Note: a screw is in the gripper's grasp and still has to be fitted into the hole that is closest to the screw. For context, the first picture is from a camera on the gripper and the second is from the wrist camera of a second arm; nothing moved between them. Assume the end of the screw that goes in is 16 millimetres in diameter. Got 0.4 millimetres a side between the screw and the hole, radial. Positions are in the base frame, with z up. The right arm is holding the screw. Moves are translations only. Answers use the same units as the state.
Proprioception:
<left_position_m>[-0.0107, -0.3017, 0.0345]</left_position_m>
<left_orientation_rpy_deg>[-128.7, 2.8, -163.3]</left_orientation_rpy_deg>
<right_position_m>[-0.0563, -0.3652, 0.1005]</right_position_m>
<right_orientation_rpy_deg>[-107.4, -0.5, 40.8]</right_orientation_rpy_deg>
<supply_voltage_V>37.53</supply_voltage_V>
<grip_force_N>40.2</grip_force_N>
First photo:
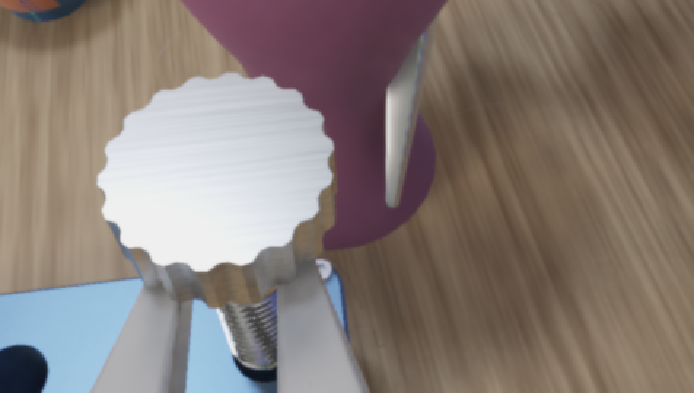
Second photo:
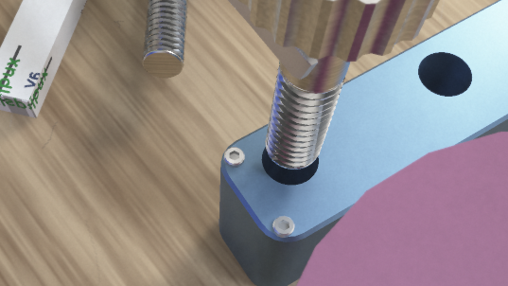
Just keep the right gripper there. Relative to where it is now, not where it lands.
[0.0000, 0.0000, 0.0000]
